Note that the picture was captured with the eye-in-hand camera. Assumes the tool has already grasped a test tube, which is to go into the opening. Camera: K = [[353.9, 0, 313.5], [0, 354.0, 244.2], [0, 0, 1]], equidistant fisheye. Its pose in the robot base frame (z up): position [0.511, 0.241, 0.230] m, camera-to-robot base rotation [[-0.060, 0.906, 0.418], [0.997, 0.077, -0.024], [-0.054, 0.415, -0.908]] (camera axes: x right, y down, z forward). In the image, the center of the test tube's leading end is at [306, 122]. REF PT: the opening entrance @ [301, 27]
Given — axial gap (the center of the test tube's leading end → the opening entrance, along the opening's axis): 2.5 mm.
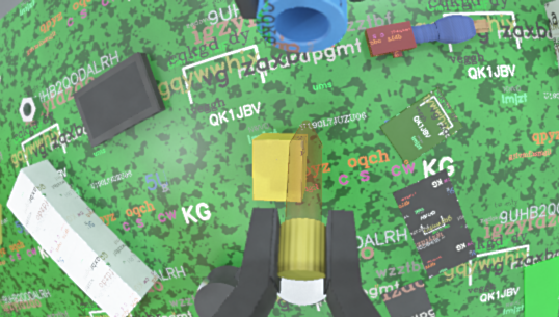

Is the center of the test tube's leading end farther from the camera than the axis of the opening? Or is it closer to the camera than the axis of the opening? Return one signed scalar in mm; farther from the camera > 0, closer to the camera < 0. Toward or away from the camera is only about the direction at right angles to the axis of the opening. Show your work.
Leading end at [306, 122], opening at [301, 27]
Gap along the axis ≈ 2.5 mm
Pushed straight in, it lands at [306, 115]
Its miss has a component of 85.9 px farther from the camera
Scale that way ≈ 2.0 px/mm
Offset = 85.9 / 2.0 = 43.0 mm
So: 43.0
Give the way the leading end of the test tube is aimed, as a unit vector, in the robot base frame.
[-0.73, -0.06, -0.68]
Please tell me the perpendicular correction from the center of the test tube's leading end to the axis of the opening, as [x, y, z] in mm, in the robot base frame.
[-22.9, 0.2, 36.5]
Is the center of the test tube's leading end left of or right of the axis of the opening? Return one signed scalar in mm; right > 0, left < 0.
2.5
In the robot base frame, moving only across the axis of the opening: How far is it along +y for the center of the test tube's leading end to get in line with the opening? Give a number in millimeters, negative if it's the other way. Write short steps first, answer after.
Move right ≈ -2.5 mm, along [-0.01, 1.00, -0.08]
Move farther from the camera ≈ -43.0 mm, along [0.53, -0.06, -0.84]
y: -2.5 × 1.0 + -43.0 × -0.06 = 0.1 mm
So: 0.1
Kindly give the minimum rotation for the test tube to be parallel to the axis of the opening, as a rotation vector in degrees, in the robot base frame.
[0, 11, -1]
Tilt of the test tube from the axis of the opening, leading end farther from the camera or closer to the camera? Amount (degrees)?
farther, 11 degrees
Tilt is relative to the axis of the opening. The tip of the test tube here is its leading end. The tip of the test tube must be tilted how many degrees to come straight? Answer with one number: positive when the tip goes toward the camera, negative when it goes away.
+11°
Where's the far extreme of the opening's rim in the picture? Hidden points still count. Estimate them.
[301, 43]
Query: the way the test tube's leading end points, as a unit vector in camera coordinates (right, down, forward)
[0.02, -0.95, 0.31]
